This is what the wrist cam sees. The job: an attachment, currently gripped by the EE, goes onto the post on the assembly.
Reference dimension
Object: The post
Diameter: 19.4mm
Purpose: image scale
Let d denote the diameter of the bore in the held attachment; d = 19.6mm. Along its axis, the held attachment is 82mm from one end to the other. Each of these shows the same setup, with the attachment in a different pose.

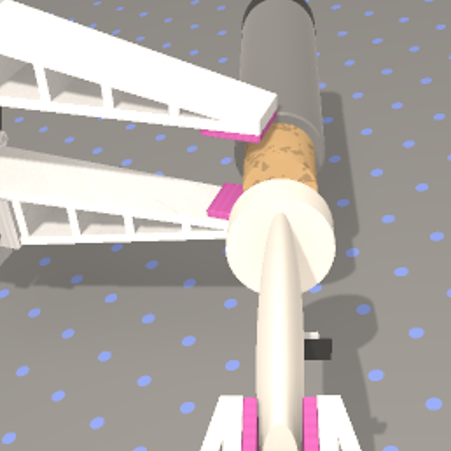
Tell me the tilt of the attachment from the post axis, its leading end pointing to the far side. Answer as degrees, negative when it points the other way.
7

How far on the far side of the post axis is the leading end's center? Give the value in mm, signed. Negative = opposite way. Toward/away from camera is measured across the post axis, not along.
-4
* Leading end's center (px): (280, 228)
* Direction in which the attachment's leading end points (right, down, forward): [0.01, -0.64, 0.77]

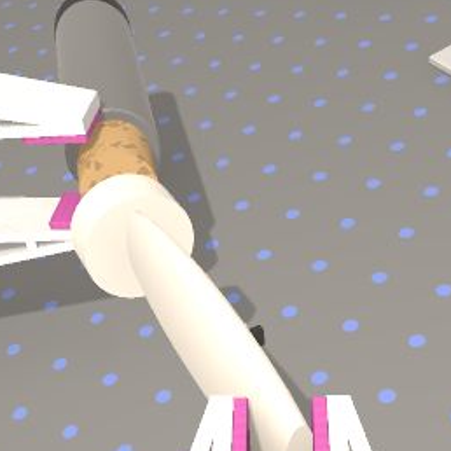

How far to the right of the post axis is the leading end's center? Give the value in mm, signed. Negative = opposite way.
0

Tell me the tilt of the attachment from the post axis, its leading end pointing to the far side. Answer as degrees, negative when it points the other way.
1

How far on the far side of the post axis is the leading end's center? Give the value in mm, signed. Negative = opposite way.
-4
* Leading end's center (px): (124, 225)
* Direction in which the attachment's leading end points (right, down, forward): [-0.46, -0.62, 0.64]

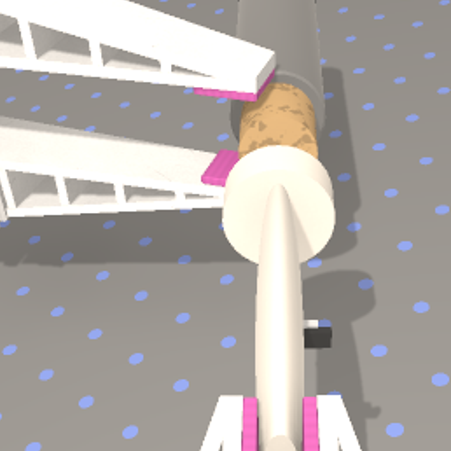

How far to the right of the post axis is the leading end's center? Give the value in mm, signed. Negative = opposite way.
0

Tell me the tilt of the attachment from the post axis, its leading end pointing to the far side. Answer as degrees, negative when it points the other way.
0

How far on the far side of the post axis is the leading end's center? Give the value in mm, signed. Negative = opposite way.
0
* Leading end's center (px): (278, 195)
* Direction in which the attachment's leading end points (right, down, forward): [0.00, -0.73, 0.69]

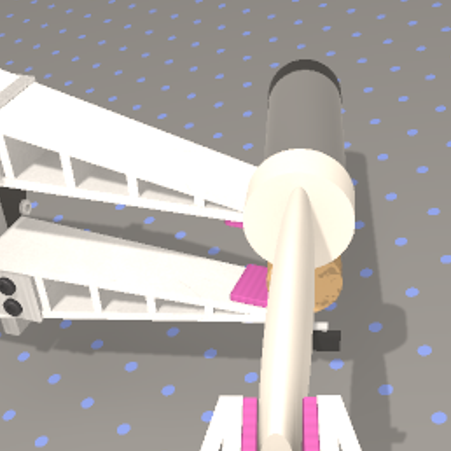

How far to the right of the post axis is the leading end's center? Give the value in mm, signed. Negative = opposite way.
-1

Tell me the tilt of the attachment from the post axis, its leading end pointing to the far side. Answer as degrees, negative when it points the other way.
0

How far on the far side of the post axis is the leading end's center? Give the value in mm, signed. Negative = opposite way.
-26
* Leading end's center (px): (300, 198)
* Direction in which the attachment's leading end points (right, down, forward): [0.07, -0.72, 0.69]

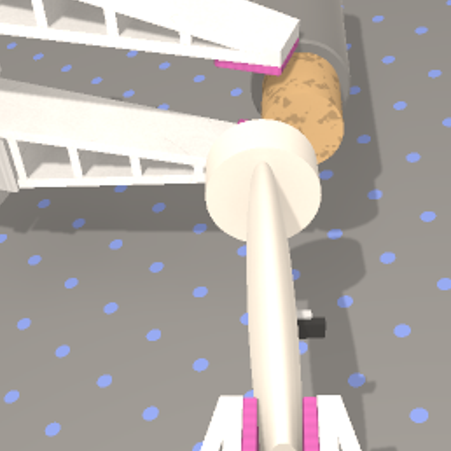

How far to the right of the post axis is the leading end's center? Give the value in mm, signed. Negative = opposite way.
-10

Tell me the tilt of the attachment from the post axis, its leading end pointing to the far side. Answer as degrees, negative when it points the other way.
0

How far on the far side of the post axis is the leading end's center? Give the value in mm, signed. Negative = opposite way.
-1
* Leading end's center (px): (261, 168)
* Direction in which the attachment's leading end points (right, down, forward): [-0.05, -0.79, 0.61]

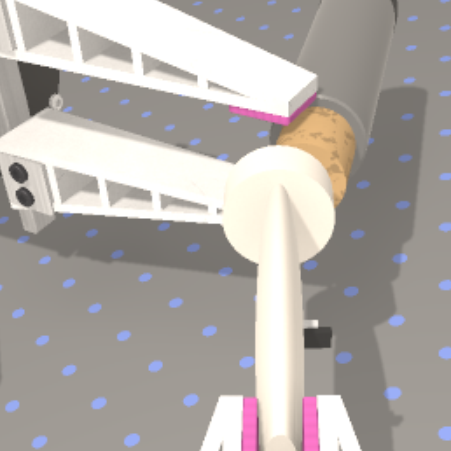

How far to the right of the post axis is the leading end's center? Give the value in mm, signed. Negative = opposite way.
-5

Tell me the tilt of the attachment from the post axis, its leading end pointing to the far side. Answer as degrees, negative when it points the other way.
3

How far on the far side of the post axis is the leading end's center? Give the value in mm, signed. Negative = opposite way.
0
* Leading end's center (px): (278, 195)
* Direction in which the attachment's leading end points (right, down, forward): [0.00, -0.73, 0.69]
